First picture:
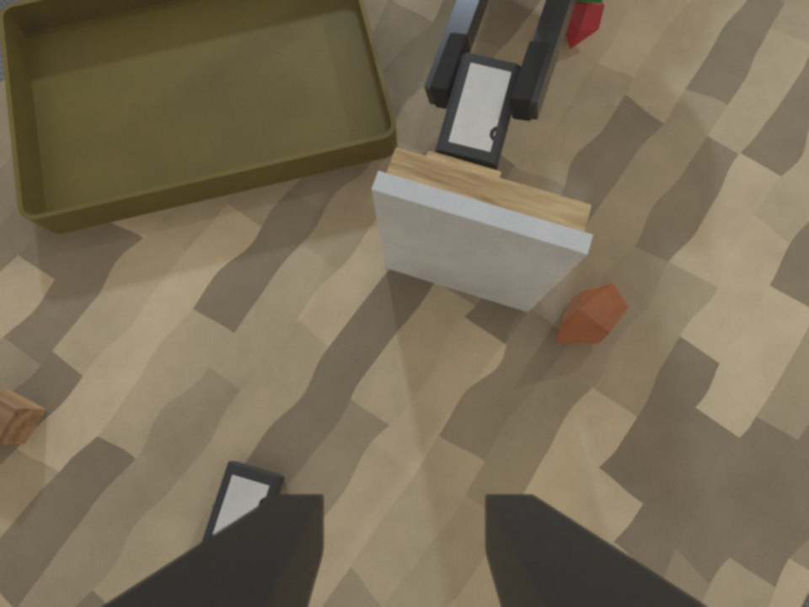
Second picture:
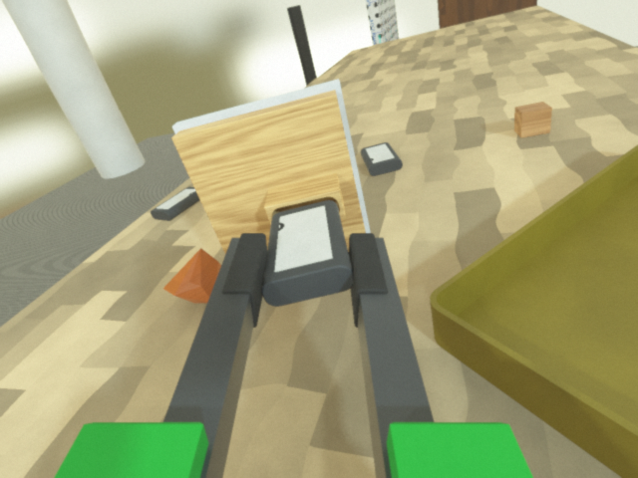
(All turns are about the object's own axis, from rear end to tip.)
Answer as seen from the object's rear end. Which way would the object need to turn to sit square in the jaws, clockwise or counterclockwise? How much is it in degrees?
14° clockwise
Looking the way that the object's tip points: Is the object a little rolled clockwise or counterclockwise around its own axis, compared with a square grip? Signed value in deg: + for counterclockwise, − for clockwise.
14
